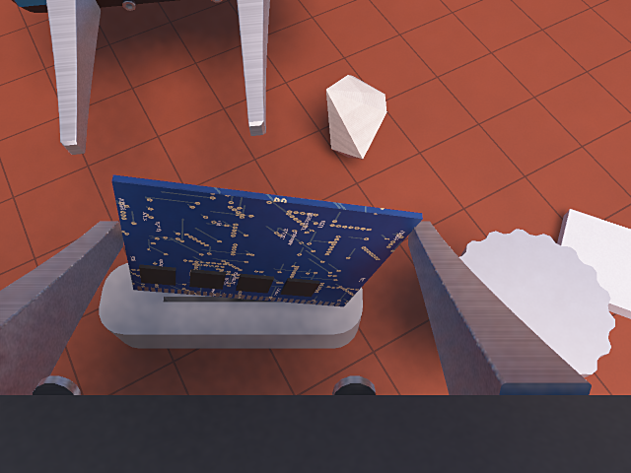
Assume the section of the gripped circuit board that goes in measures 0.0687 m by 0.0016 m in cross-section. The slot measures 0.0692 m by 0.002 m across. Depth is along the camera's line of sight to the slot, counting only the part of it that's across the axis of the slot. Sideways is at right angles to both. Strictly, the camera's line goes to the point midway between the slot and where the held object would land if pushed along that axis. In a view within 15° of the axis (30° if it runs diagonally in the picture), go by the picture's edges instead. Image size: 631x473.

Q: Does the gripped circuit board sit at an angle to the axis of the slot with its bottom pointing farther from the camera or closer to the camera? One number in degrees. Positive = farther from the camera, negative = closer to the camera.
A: 5

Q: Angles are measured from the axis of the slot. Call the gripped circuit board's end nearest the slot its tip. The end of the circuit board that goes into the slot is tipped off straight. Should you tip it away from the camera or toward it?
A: toward

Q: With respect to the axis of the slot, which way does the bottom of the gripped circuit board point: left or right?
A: left

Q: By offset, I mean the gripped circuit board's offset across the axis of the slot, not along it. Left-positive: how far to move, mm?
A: -4.0 mm

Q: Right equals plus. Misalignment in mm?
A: -4.0 mm

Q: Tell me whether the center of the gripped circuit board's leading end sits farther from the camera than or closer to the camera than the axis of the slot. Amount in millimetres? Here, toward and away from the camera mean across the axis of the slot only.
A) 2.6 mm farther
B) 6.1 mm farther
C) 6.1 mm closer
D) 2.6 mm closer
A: C

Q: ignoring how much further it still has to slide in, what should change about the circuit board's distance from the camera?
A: make it farther

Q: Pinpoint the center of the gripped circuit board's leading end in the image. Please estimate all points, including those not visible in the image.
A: [243, 296]

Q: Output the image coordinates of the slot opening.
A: [256, 299]

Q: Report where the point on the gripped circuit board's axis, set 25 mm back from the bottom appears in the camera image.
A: [253, 267]

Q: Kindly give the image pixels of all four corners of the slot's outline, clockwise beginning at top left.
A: [166, 296], [346, 296], [346, 301], [165, 301]

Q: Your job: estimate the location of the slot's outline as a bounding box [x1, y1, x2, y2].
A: [165, 296, 346, 301]

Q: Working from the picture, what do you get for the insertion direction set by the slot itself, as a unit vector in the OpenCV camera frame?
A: [0.00, 0.45, 0.89]

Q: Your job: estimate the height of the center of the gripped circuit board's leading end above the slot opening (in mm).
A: 22.3

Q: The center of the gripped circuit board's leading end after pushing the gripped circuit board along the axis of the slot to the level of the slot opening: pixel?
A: [250, 317]
